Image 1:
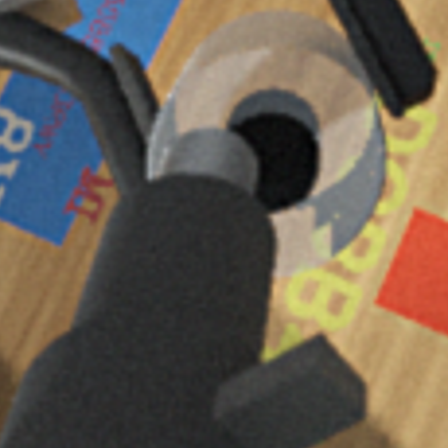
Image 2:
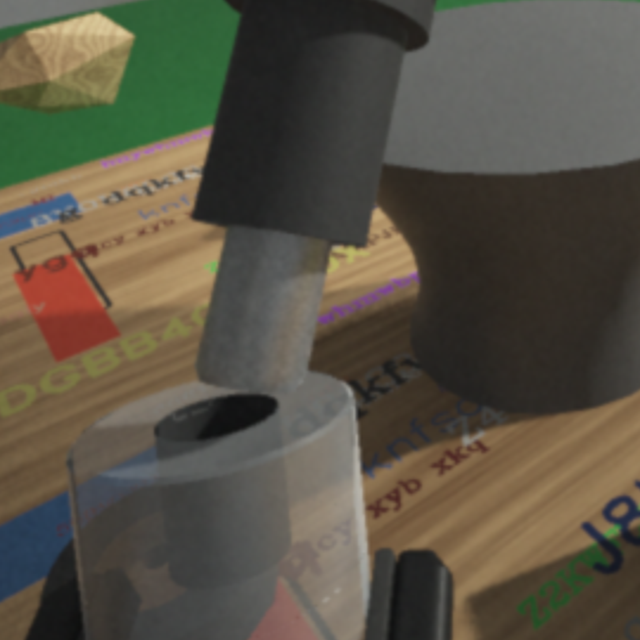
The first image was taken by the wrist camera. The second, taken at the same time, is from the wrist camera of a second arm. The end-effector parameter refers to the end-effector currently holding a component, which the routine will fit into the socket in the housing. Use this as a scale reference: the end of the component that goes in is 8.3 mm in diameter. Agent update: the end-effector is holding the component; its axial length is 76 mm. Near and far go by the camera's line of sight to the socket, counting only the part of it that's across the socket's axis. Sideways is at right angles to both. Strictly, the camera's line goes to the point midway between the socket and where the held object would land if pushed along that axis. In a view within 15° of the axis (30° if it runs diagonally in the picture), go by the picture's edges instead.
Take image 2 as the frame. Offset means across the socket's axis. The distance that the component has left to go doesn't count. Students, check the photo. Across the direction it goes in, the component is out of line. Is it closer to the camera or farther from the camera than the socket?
Closer
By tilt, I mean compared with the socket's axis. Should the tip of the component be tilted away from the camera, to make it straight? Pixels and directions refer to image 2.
Yes
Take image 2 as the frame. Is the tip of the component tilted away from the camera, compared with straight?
No
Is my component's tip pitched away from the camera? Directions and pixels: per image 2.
No.
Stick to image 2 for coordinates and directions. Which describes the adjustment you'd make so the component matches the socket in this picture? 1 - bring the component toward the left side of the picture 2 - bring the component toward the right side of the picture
1
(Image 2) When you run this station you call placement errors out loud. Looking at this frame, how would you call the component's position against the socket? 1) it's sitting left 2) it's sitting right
2
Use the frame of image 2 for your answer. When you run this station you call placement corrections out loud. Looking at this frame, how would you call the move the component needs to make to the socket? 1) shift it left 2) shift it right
1
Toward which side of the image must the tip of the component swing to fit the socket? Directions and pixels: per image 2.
Right
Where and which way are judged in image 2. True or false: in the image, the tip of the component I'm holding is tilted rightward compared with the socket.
False
